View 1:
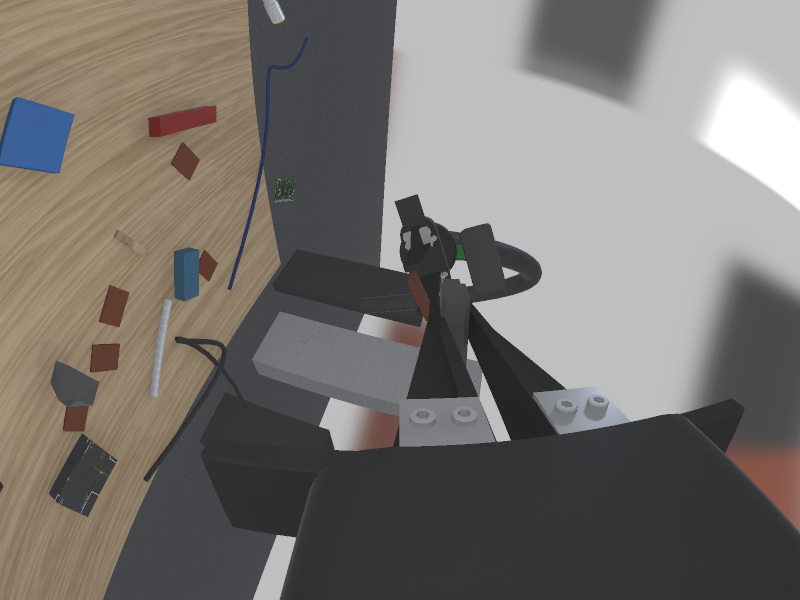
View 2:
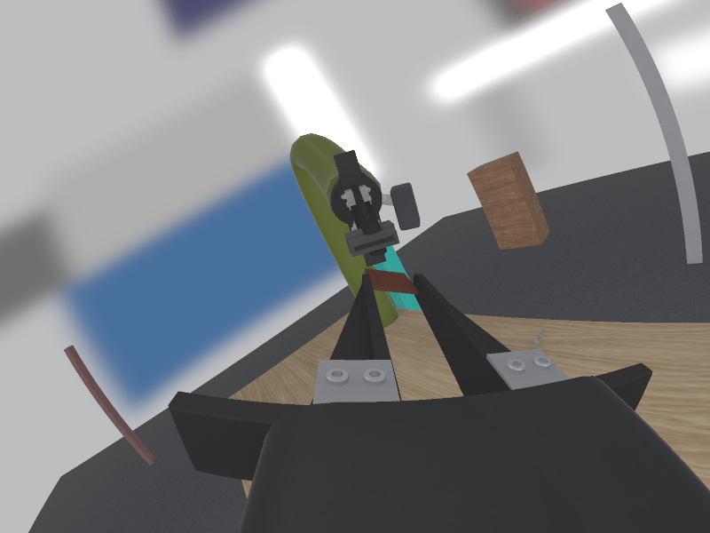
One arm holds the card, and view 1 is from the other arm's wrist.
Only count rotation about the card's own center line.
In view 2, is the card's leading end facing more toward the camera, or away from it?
away

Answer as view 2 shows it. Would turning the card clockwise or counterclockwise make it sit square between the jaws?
counterclockwise

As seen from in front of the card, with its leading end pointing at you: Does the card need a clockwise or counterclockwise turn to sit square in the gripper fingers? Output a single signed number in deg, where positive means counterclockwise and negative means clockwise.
-8

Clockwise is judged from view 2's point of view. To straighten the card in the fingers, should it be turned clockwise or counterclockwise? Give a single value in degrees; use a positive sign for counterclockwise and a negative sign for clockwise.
8
